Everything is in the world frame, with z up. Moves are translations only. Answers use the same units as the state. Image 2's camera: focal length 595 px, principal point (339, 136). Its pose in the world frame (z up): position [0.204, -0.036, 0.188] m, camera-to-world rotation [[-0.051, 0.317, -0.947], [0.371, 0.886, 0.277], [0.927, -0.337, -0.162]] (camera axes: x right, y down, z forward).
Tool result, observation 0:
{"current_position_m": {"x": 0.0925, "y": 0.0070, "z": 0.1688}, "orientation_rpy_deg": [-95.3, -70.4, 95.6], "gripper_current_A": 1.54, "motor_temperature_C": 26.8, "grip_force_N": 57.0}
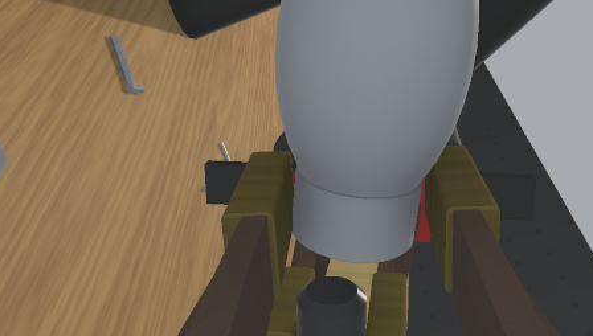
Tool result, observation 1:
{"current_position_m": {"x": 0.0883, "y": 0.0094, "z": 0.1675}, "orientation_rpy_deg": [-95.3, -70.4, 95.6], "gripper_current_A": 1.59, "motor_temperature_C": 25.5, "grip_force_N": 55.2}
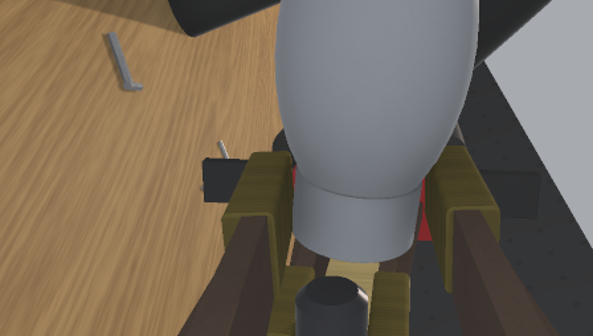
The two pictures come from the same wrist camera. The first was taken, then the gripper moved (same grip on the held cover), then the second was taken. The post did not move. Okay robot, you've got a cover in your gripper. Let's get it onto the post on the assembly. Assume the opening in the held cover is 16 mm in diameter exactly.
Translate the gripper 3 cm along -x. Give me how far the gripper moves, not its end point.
{"x": -0.0300, "y": 0.0000, "z": 0.0000}
